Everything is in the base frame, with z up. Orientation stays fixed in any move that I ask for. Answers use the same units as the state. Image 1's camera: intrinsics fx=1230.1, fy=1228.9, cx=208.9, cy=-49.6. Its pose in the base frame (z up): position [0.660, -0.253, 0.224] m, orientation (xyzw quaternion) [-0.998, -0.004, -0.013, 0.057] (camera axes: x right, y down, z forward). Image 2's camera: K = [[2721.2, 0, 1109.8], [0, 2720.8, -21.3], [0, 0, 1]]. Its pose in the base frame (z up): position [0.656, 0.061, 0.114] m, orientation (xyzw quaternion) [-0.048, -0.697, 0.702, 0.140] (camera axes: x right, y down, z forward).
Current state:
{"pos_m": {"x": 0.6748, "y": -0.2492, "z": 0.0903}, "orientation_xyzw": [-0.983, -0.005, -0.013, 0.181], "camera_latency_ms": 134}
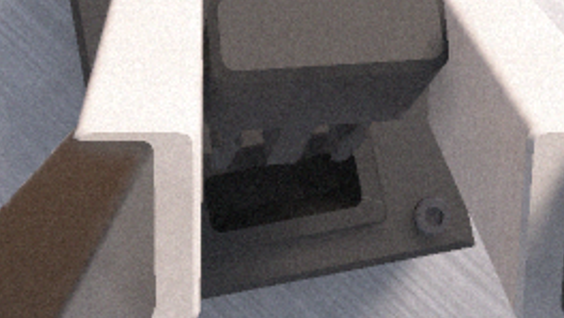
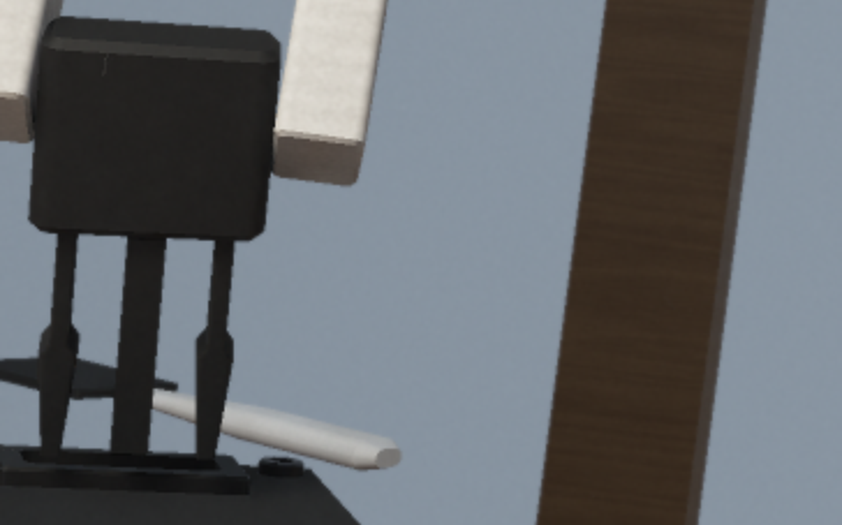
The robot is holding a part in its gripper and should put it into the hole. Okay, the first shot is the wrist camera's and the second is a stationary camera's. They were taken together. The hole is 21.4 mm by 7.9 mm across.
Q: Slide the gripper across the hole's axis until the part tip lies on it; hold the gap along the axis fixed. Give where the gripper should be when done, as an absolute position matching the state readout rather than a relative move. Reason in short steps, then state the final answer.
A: Now at {"x": 0.6748, "y": -0.2492, "z": 0.0903}
Move by {"x": 0.0010, "y": -0.0071, "z": 0.0000}
x: 0.6748 + 0.0010 = 0.6758
y: -0.2492 - 0.0071 = -0.2563
z: 0.0903 + 0.0000 = 0.0903
Final answer: {"x": 0.6758, "y": -0.2563, "z": 0.0903}
